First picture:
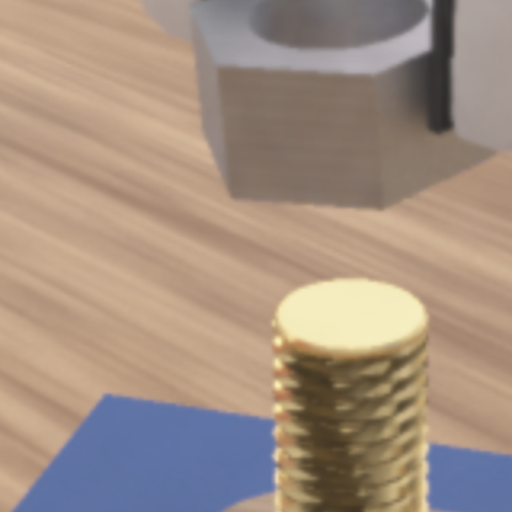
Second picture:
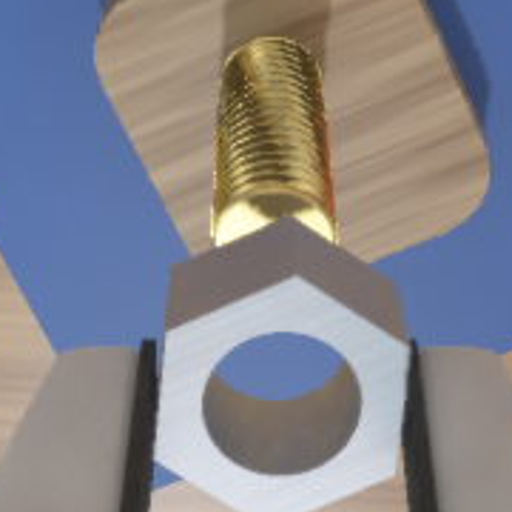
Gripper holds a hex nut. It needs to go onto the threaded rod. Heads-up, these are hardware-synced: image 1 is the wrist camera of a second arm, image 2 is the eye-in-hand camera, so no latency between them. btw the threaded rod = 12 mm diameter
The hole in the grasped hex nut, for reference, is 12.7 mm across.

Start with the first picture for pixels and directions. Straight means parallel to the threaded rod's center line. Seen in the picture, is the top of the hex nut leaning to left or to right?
left

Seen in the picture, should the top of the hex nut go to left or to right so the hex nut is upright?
right
